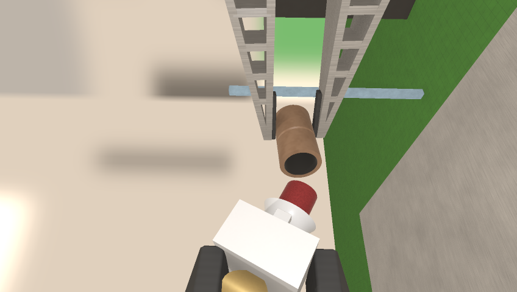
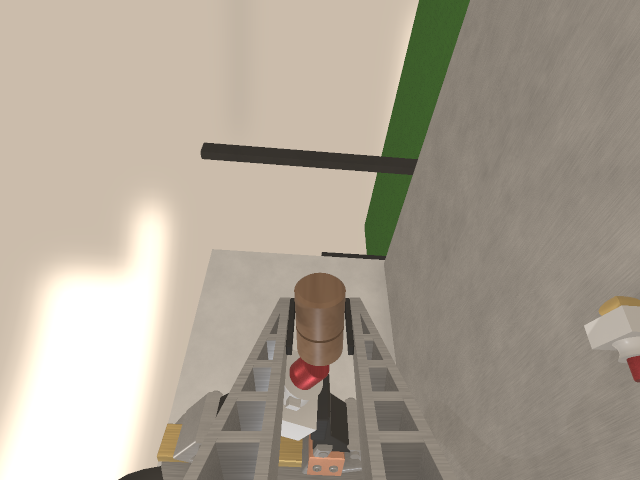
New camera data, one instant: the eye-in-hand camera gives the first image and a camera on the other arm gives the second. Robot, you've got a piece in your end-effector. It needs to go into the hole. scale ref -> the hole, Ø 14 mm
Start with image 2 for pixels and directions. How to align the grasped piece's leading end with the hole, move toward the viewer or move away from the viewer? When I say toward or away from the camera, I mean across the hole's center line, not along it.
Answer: toward
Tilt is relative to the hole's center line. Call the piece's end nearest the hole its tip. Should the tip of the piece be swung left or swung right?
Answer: It should be swung left.
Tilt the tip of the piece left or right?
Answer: Left
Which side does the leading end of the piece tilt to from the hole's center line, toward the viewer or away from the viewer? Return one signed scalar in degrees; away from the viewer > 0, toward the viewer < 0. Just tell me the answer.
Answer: -9.0
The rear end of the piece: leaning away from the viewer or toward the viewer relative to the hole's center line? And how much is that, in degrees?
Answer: 9.0 degrees away
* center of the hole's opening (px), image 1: (300, 164)
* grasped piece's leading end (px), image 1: (302, 190)
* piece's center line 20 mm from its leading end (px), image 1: (279, 234)
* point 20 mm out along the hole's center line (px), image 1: (309, 204)
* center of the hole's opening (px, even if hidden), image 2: (319, 346)
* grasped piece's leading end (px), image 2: (317, 363)
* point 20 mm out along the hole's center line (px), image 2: (319, 377)
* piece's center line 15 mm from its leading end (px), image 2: (298, 377)
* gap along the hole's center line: 12.4 mm
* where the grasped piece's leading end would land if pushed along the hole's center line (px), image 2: (317, 343)
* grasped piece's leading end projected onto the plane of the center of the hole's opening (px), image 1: (297, 166)
